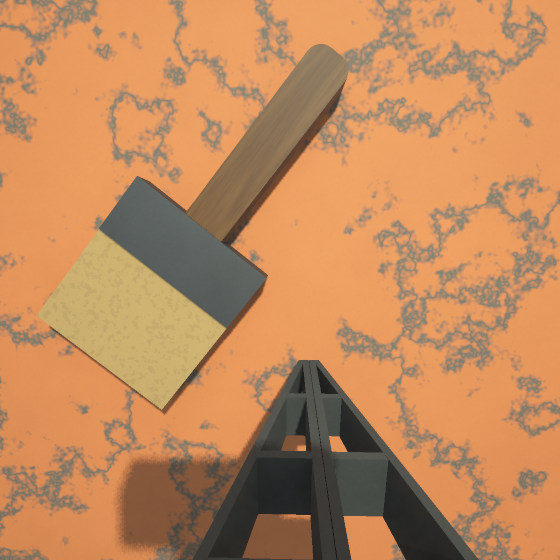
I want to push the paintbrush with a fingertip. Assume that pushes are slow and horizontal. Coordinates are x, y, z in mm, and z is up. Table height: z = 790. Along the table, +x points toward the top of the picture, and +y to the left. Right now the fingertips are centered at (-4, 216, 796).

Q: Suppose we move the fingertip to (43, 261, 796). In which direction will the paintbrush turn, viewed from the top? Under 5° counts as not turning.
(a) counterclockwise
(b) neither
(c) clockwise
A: b

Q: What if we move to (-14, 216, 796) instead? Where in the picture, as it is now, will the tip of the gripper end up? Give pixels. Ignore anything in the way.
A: (308, 396)
